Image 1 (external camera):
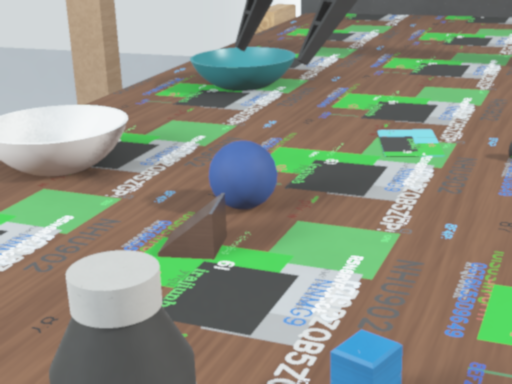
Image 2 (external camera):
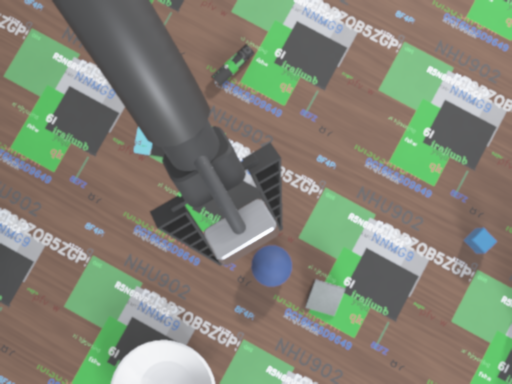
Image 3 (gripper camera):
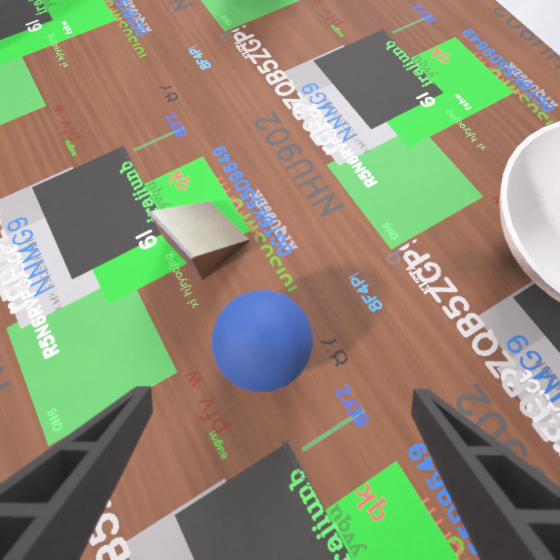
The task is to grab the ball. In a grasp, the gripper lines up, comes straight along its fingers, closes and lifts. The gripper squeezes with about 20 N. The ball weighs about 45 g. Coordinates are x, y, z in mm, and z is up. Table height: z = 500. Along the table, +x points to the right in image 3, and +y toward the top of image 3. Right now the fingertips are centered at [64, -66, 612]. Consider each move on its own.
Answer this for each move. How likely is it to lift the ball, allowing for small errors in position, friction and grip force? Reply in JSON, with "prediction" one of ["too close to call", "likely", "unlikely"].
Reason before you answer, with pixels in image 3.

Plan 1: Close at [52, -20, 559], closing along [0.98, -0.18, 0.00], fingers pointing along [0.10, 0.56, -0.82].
Open fingertips: [173, 288] and [336, 316]
Their height above the table: 59 mm
Way in: clear.
Between the pads: nothing. They close 8 mm to the side of it.
Answer: {"prediction": "unlikely"}

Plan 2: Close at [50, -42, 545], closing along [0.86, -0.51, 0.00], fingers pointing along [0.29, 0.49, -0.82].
Open fingertips: [185, 317] and [321, 400]
Their height above the table: 45 mm
Way in: clear.
The fingers overlap it by 4 mm from their tips.
They meet a corner or a slope.
That's too steep for friction to hold.
Answer: {"prediction": "unlikely"}

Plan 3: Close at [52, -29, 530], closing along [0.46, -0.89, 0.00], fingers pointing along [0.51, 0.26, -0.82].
Open fingertips: [228, 276] and [292, 404]
Their height above the table: 30 mm
Way in: clear.
The fingers overlap it by 23 mm from their tips.
Width at the pads: 51 mm
Once gripped, the pads press on it about 15° from head-on.
Weight: about 45 g
Center of mass: [262, 340]
The pads can hold that.
Answer: {"prediction": "likely"}

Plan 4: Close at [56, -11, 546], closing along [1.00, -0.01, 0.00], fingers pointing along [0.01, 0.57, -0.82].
Open fingertips: [188, 292] and [341, 293]
Their height above the table: 46 mm
Way in: clear.
The fingers overlap it by 6 mm from their tips.
They meet a corner or a slope.
That's too steep for friction to hold.
Answer: {"prediction": "unlikely"}

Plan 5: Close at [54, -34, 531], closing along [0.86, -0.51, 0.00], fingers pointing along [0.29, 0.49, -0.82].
Open fingertips: [200, 310] and [325, 385]
Their height above the table: 31 mm
Way in: clear.
The fingers overlap it by 20 mm from their tips.
Width at the pads: 50 mm
Once gripped, the pads press on it about 15° from head-on.
Weight: about 45 g
Center of mass: [262, 340]
The pads can hold that.
Answer: {"prediction": "likely"}
